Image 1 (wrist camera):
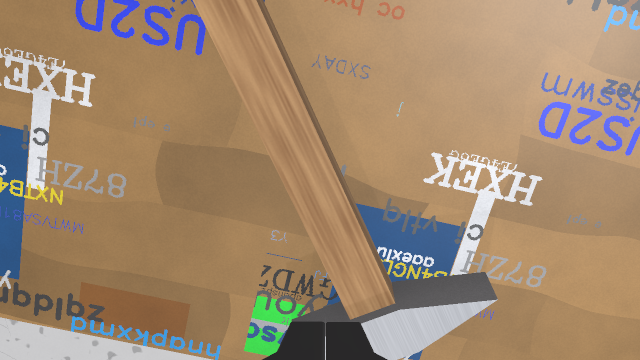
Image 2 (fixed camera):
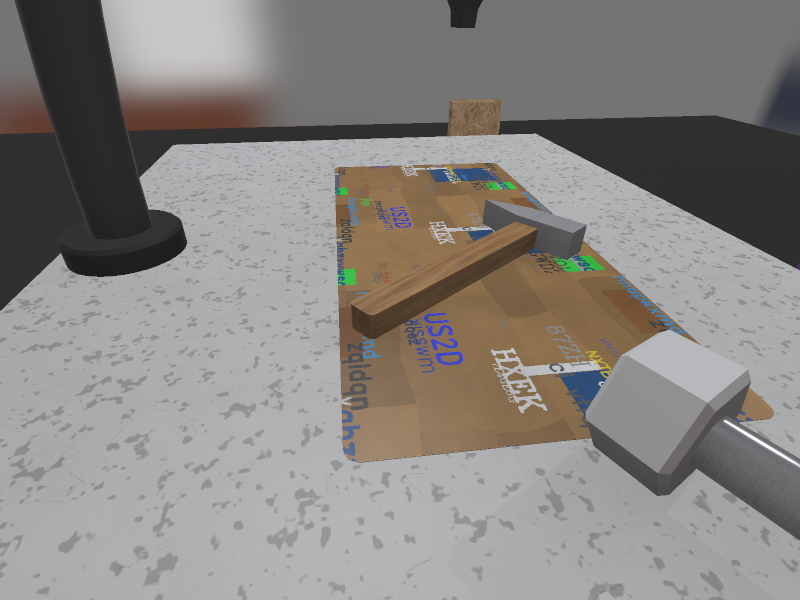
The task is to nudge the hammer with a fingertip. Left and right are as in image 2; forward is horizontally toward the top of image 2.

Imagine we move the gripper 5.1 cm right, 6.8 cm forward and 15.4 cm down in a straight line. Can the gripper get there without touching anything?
No.
